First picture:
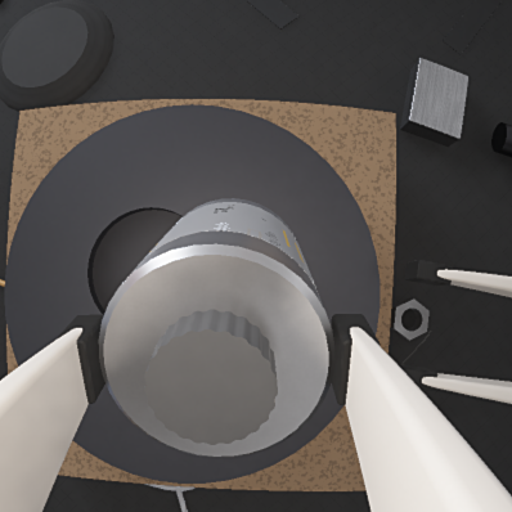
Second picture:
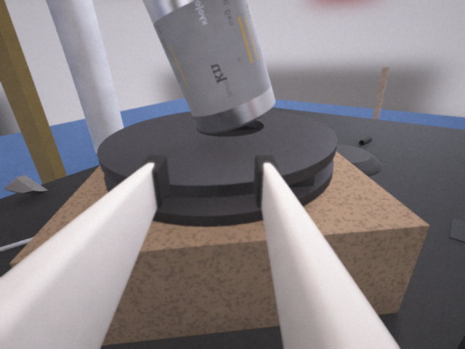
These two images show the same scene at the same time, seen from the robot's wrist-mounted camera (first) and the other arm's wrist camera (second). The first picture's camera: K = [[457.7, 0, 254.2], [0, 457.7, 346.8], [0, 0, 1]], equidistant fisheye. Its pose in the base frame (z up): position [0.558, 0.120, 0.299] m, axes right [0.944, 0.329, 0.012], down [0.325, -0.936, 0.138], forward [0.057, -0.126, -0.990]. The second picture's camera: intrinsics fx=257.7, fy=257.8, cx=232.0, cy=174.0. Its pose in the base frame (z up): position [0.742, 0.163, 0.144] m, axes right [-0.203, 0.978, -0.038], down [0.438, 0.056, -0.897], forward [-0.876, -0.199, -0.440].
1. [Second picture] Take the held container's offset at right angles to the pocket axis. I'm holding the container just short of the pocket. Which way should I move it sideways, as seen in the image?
Left.
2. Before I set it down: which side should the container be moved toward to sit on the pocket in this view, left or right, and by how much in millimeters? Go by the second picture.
Left, 5.8 millimeters
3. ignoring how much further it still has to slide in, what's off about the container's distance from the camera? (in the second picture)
it's too close
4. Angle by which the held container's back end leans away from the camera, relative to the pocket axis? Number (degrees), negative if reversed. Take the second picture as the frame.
-1.5
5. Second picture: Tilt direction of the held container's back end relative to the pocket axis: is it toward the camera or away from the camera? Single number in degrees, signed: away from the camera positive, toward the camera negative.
-1.5
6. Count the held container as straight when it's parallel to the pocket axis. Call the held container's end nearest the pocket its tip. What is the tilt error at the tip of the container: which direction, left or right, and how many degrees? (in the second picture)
Right, 17.5°
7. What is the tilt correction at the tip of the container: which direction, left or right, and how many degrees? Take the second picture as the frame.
Left, 17.5°
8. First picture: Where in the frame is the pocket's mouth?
(148, 271)
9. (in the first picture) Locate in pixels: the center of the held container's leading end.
(231, 267)
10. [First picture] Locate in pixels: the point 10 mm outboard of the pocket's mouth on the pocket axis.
(143, 271)
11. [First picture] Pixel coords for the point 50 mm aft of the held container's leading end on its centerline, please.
(224, 307)
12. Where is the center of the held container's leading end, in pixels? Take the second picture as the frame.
(236, 116)
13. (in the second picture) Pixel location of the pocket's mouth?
(230, 126)
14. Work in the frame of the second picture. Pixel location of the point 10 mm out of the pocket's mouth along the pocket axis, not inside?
(229, 115)
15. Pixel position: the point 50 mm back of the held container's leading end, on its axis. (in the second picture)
(212, 48)
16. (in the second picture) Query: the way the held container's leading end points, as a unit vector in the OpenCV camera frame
[0.34, 0.83, 0.44]
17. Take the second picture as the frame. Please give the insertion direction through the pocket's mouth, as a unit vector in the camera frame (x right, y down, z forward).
[0.04, 0.90, 0.44]
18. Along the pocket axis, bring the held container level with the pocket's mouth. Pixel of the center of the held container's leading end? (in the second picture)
(237, 140)
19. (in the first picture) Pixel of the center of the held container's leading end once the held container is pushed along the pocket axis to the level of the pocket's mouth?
(233, 268)
